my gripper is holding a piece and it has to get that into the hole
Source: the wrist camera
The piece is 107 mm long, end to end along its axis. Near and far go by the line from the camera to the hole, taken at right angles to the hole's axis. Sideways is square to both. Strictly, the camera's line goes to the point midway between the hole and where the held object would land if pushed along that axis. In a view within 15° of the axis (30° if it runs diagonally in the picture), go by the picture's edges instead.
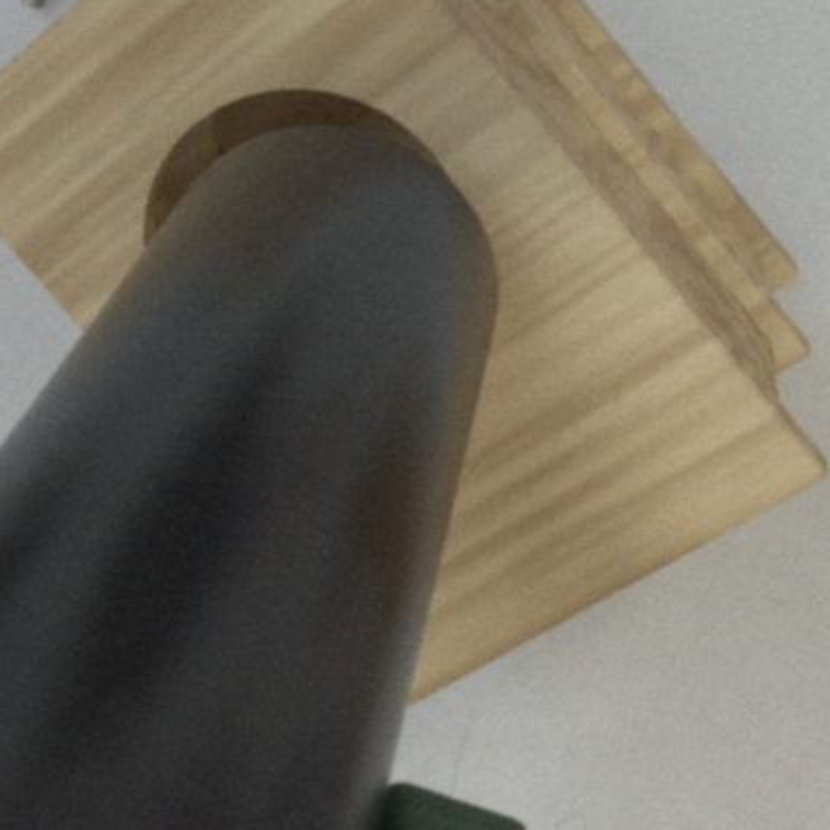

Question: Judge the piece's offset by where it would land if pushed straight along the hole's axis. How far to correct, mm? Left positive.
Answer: 3.4 mm
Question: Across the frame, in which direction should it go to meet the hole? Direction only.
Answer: left
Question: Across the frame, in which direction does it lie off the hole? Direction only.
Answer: right
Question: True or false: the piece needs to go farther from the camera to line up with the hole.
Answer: True
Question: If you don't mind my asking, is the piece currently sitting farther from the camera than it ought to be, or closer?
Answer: closer
